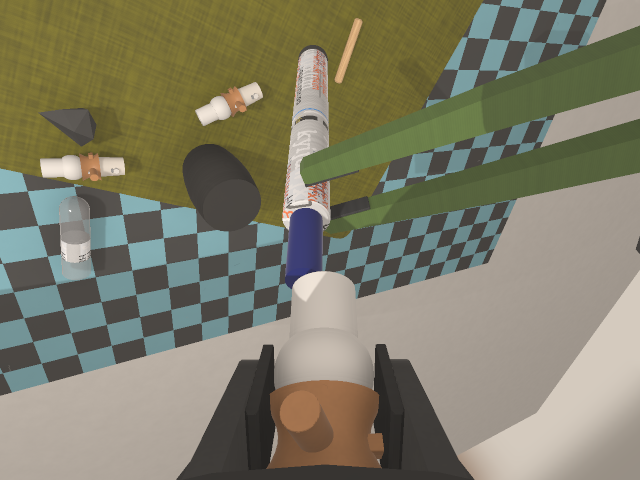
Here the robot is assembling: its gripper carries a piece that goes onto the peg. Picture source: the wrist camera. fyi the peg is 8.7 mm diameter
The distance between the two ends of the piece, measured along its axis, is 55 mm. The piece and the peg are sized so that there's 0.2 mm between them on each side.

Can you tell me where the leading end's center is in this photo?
(323, 289)
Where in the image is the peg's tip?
(303, 280)
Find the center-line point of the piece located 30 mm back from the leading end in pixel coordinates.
(324, 432)
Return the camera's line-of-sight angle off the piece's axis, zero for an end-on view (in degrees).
54.6°
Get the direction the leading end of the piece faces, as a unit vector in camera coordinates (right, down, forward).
[-0.01, -0.76, 0.66]
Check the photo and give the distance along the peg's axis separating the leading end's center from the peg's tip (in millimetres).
4.7 mm
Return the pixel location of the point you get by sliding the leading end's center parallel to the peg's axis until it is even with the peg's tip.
(323, 273)
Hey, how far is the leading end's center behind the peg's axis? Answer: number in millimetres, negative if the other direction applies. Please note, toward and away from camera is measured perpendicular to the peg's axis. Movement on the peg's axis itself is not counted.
-2.6
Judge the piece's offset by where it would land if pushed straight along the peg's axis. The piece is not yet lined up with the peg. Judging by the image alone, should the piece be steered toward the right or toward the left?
Toward the left
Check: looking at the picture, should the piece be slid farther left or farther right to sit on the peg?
Farther left
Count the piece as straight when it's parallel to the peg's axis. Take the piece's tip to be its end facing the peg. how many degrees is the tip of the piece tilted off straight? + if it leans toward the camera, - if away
+3.9°
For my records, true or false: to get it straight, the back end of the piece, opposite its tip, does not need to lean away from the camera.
True
